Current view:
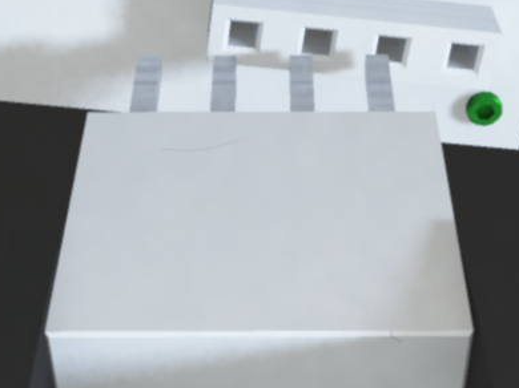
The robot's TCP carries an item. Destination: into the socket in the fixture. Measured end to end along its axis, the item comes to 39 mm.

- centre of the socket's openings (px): (354,48)
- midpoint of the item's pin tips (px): (263,63)
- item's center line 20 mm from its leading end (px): (261,198)
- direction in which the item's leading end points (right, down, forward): [-0.01, -0.58, 0.81]
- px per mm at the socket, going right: 9.3
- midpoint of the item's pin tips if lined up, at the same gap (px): (355,56)
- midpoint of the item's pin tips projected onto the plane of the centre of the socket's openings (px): (262,55)
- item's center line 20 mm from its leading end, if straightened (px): (266,175)

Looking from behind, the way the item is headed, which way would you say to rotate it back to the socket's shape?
Clockwise.

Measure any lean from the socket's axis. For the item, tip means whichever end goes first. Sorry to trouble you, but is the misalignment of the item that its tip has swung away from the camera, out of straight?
No

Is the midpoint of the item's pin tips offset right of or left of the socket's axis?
left

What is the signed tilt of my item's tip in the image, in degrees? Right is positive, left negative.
2°

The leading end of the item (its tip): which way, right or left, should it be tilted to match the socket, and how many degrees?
Left, 2°
